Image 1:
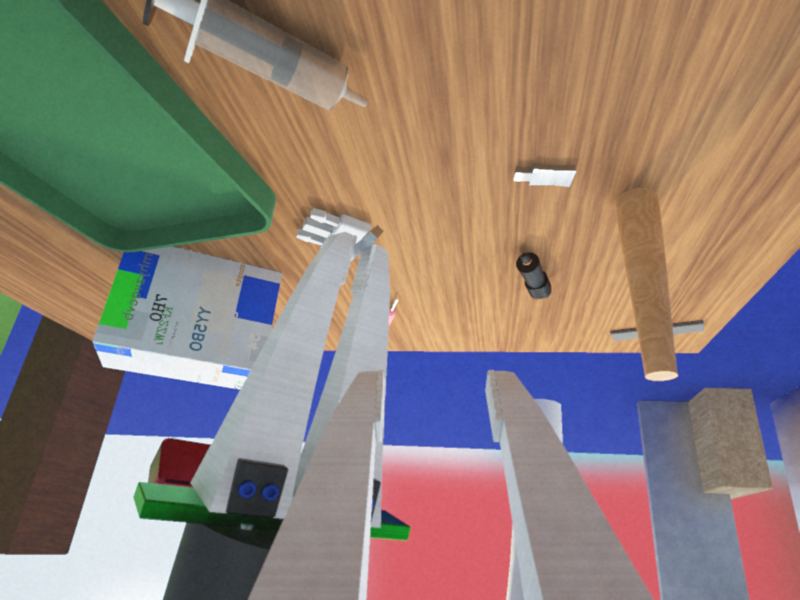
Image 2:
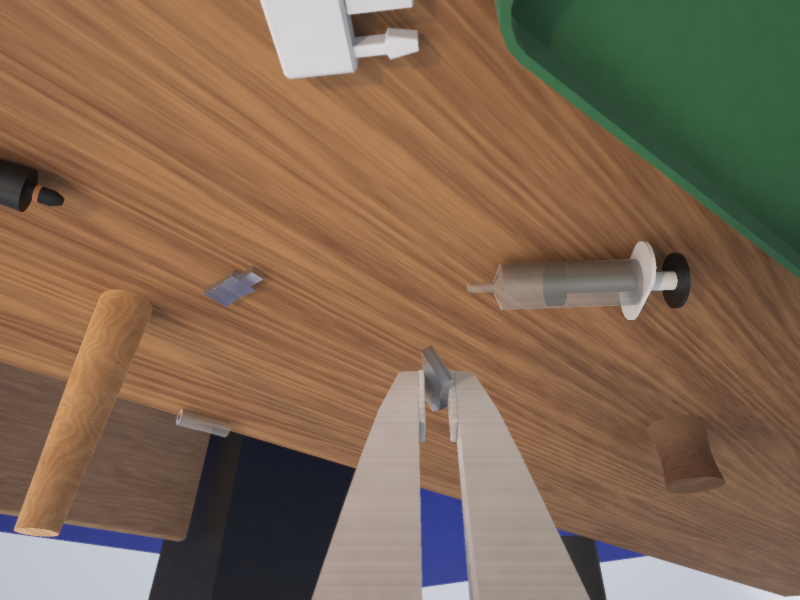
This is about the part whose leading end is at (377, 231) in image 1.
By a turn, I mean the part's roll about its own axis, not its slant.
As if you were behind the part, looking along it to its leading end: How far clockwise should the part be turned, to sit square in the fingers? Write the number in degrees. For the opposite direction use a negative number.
+30
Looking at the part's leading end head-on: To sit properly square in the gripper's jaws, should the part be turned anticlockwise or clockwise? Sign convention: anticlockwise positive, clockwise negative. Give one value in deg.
+30
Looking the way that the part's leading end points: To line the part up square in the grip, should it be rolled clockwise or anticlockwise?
Clockwise
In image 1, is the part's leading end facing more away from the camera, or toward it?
Toward
